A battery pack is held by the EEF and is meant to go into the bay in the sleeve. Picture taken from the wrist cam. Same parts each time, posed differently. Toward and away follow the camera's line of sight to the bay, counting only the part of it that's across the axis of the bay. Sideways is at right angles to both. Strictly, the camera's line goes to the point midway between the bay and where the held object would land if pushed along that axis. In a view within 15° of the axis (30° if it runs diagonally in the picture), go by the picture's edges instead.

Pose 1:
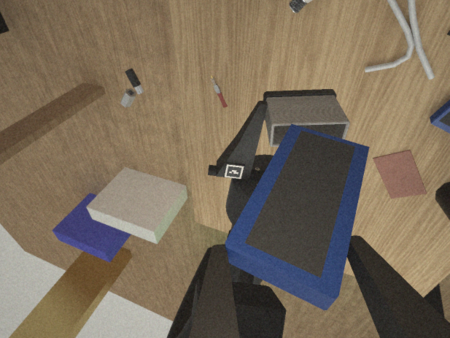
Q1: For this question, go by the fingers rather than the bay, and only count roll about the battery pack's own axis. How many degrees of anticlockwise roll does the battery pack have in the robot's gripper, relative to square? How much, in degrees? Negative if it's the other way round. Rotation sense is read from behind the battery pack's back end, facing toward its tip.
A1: 0
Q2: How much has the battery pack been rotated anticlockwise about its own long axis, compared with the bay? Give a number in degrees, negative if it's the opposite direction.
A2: -5
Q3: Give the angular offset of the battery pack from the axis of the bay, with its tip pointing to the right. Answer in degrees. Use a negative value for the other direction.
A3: 24
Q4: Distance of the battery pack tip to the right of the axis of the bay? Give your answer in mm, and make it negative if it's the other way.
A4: 8
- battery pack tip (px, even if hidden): [325, 143]

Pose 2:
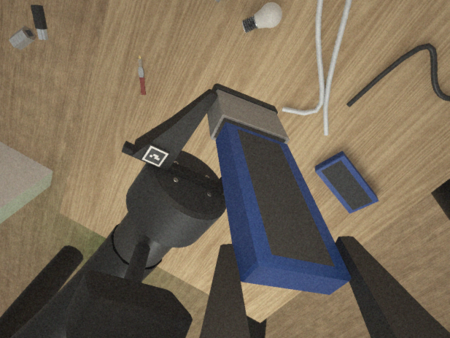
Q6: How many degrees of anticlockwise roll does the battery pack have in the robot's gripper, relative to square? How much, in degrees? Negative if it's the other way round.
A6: -25
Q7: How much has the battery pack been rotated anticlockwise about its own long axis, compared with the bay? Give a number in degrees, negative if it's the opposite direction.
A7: -1
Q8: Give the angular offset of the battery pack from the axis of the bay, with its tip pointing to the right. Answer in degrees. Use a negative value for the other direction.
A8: 0
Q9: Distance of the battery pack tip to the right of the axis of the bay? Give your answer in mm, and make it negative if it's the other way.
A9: 0
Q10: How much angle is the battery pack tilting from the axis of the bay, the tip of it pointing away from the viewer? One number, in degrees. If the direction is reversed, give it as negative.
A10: 0
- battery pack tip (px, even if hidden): [251, 141]

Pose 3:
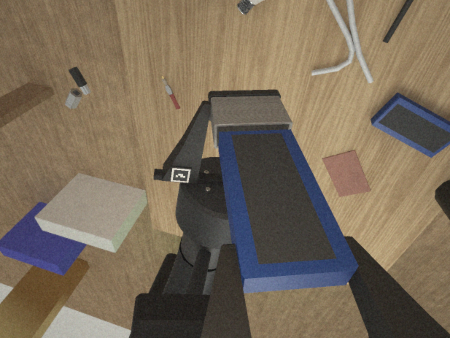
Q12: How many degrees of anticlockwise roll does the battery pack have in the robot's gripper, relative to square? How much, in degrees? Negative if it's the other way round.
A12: 0
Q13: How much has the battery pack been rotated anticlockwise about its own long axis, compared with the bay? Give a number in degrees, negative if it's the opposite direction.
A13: 0
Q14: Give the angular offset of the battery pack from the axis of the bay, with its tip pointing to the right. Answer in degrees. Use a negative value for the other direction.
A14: 0
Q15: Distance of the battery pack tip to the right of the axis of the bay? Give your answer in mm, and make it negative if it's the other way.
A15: 0
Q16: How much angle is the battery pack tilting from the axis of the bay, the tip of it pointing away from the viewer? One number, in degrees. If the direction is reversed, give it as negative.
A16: 0
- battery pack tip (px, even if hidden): [253, 138]

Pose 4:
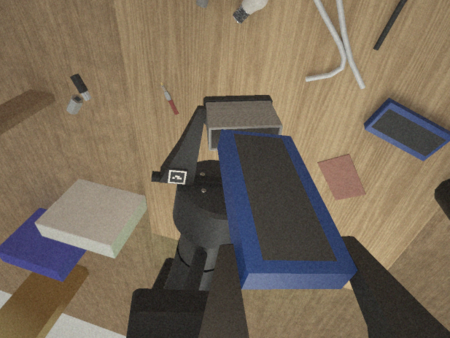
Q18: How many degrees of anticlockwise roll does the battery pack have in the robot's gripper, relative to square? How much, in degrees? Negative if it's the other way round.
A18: -9
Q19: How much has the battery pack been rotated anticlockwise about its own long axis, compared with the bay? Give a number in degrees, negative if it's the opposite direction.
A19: -9
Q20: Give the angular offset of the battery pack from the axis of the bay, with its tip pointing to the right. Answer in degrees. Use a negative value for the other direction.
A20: 0
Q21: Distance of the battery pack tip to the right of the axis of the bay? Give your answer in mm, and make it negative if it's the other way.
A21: 5
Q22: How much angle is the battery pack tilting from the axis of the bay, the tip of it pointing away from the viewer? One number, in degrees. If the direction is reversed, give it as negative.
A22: 0
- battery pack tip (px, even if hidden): [253, 141]

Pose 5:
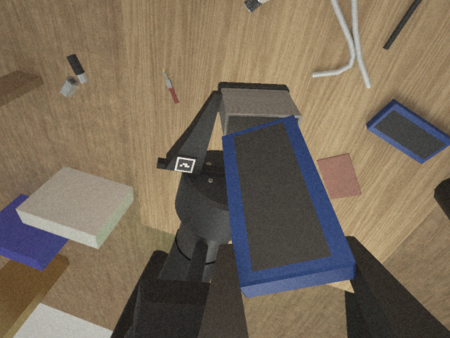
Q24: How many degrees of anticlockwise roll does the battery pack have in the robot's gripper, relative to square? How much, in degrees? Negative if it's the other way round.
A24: 20
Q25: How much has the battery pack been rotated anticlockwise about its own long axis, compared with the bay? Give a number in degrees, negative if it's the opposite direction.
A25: 24
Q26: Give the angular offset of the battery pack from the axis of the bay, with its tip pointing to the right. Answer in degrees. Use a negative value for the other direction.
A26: 3
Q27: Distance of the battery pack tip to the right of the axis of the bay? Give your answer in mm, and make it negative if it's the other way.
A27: -4
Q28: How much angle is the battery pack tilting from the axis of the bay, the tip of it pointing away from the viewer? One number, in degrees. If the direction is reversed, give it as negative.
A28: -2
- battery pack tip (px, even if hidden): [259, 133]

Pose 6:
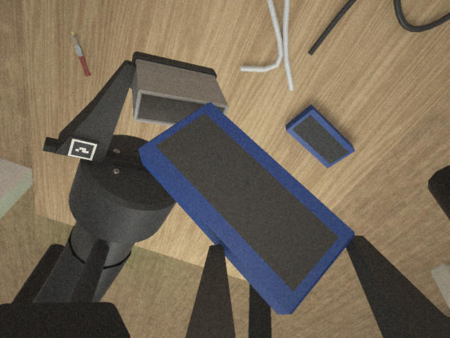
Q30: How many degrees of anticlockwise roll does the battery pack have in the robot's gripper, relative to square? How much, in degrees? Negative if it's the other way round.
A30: -4
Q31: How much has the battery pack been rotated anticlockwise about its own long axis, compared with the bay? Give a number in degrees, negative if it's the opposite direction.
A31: 22
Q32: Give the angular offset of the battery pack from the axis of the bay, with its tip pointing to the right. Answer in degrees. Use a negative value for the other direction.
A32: -29
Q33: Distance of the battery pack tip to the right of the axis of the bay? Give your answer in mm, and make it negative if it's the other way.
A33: -6
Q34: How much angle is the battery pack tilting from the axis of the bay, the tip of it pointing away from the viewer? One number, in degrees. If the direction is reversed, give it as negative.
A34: -20
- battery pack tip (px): [175, 131]

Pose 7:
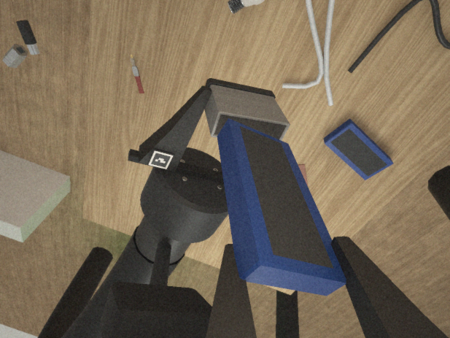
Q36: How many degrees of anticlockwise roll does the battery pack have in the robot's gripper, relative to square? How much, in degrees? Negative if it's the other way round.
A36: -27
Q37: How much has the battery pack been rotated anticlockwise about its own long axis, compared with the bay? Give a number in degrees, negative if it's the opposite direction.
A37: -12
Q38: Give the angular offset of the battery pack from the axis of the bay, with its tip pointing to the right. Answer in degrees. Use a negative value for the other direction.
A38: 4
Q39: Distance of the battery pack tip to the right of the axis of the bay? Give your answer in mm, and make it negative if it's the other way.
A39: -1
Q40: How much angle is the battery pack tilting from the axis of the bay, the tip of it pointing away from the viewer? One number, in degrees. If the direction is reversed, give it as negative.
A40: 3
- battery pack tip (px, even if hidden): [253, 138]

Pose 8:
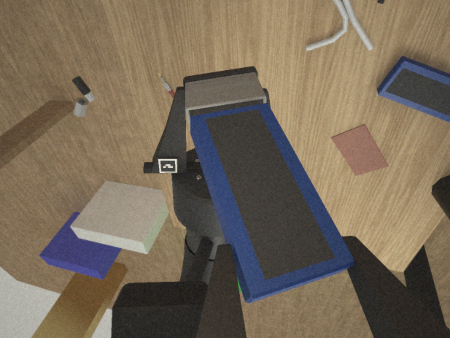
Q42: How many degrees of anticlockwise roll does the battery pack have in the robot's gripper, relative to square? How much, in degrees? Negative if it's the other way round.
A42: -2
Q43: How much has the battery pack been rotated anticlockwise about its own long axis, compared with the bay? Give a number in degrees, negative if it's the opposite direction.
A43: -8
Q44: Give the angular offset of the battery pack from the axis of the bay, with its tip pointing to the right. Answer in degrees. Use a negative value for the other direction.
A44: -9
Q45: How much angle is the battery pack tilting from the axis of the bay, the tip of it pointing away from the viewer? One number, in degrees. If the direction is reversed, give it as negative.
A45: -18
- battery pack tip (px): [228, 116]
